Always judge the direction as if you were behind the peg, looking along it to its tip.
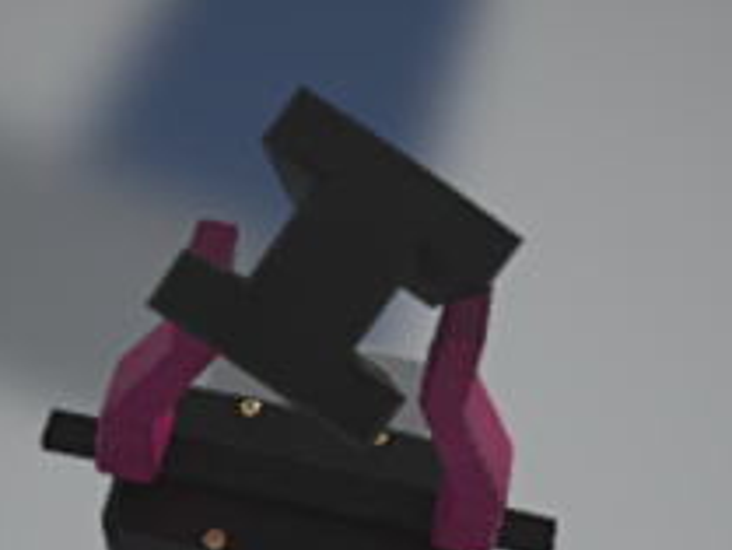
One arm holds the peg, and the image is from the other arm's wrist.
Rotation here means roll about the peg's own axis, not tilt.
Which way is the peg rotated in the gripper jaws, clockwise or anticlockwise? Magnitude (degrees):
Anticlockwise, 22 degrees
